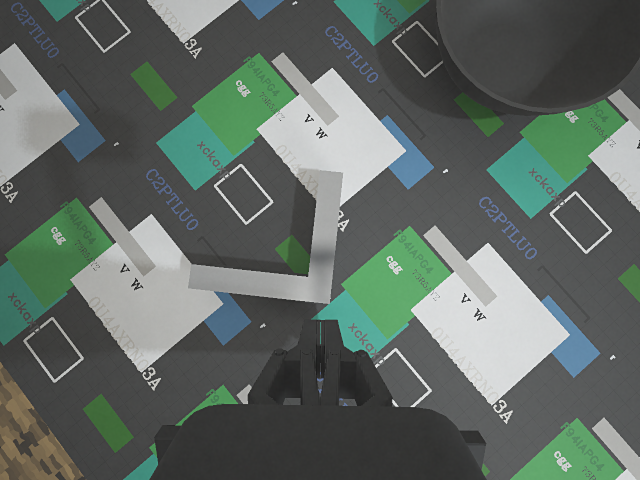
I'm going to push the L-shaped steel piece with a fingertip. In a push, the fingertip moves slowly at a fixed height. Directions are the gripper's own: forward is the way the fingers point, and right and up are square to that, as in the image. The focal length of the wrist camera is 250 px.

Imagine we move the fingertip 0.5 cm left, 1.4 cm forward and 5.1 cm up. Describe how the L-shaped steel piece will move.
It slides, and turns counterclockwise by about 25° (seen from above).

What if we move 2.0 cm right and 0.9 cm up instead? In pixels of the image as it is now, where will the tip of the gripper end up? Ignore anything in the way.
(349, 323)

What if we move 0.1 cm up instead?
(320, 333)
